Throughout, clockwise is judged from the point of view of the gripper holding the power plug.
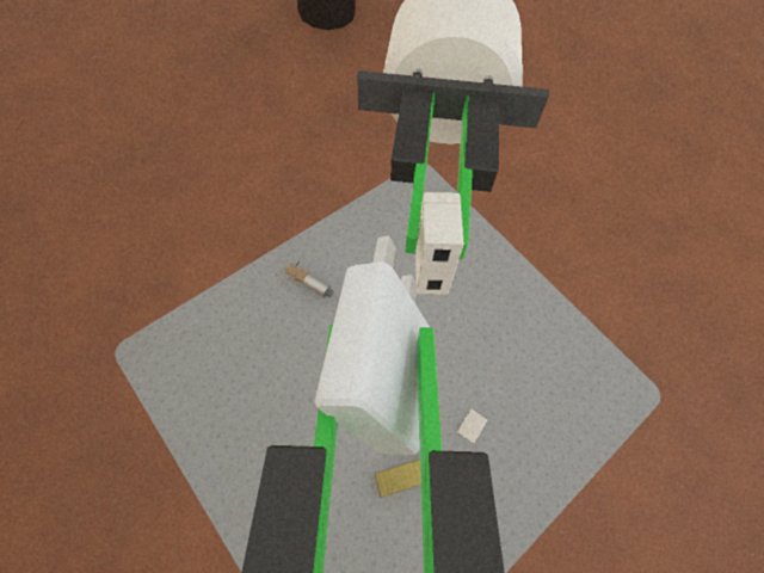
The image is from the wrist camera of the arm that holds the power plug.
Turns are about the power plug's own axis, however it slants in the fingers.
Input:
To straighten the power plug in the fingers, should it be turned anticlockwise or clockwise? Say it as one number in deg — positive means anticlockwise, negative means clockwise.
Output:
-24
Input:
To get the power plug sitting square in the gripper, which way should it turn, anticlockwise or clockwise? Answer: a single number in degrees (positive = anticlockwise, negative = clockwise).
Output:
-24
